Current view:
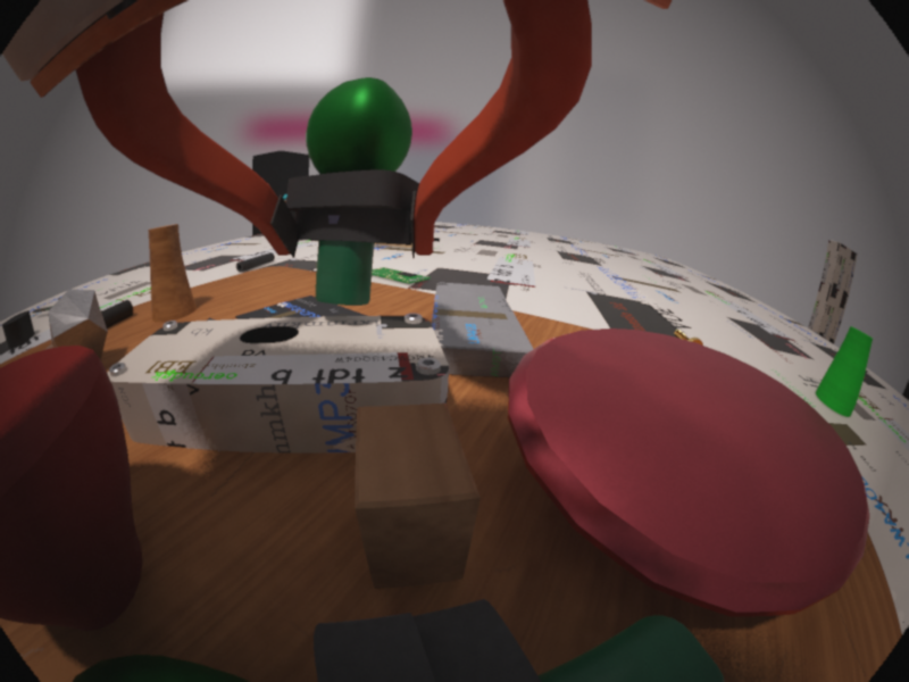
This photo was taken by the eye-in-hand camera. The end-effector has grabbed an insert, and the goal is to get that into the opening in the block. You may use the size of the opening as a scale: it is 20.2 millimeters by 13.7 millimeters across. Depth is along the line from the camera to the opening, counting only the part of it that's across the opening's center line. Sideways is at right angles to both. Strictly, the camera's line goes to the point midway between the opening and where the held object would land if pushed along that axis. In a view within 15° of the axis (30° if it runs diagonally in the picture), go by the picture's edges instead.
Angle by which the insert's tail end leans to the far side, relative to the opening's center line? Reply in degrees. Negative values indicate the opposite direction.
7

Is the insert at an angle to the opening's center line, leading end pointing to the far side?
No

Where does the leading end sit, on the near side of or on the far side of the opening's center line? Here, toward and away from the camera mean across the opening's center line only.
Far side

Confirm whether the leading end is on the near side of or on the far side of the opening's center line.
Far side

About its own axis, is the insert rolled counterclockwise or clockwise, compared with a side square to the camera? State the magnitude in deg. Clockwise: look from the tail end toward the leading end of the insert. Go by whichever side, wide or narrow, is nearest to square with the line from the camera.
35 deg clockwise

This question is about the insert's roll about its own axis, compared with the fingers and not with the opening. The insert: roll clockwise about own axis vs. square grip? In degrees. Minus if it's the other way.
20

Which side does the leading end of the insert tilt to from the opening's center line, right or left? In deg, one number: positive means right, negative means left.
-6

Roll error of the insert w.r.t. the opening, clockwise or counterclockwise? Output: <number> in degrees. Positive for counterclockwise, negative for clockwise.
-30

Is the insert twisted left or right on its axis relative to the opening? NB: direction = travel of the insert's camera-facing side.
Left
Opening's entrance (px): (268, 334)
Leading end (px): (342, 301)
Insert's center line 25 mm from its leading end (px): (347, 225)
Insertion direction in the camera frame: [-0.07, 0.91, 0.40]
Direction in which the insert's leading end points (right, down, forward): [-0.11, 0.96, 0.25]
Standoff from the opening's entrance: 0.68 cm
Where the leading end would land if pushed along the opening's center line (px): (343, 320)
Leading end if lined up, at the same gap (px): (266, 313)
